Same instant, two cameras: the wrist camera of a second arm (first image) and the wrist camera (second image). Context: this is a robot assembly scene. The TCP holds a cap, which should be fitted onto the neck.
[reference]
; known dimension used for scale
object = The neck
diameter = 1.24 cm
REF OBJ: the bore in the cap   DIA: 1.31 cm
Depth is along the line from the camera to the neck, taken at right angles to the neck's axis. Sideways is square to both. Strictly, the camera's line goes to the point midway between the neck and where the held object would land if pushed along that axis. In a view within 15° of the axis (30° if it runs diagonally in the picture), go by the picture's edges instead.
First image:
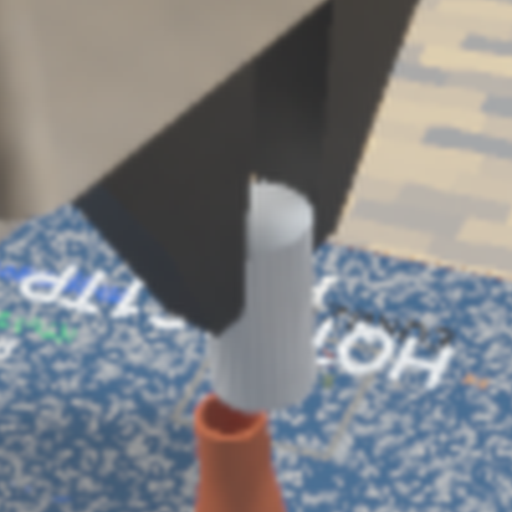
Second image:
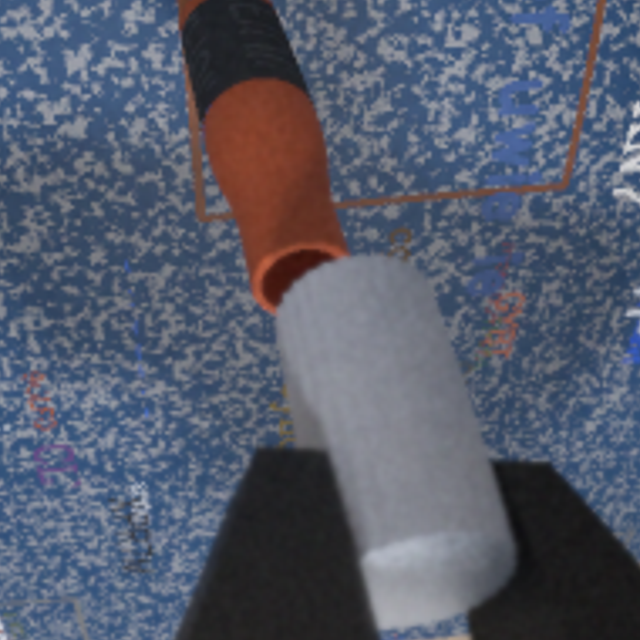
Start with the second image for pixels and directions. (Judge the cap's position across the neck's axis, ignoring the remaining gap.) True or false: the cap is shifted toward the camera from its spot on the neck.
True
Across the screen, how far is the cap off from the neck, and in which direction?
4 mm to the right
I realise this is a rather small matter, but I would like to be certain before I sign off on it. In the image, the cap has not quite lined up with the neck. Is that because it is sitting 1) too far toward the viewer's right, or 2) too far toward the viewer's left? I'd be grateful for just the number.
1
